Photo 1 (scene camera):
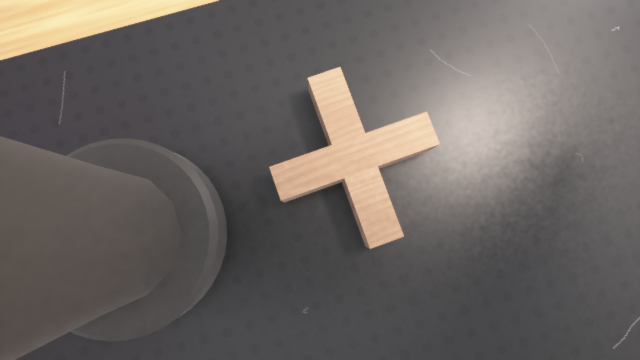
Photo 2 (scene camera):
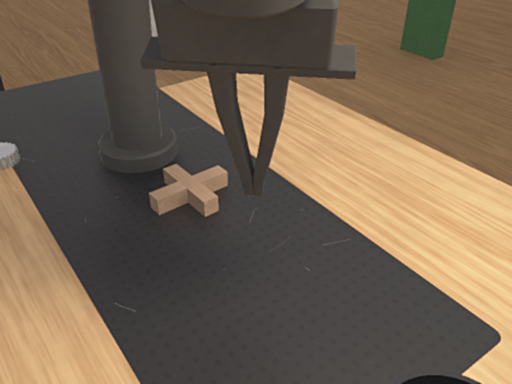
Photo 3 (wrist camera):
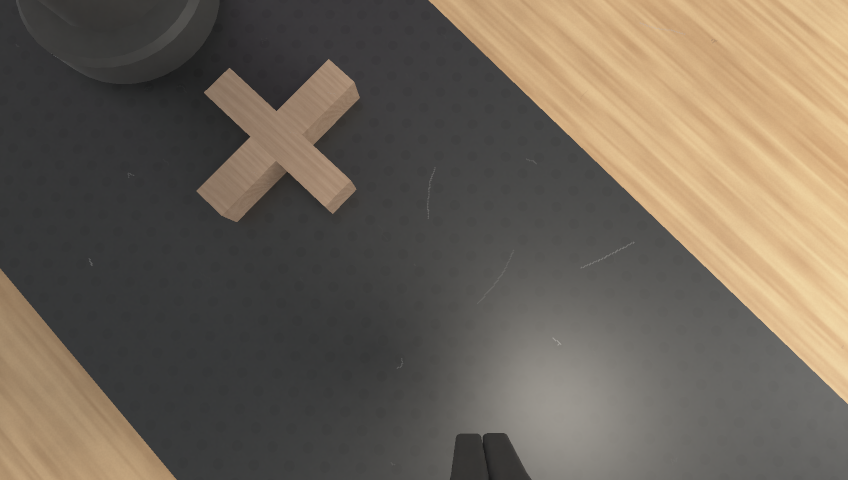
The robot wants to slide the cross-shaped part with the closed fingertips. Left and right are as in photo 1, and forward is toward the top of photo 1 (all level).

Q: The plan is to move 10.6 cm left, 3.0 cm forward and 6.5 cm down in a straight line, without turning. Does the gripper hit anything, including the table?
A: No
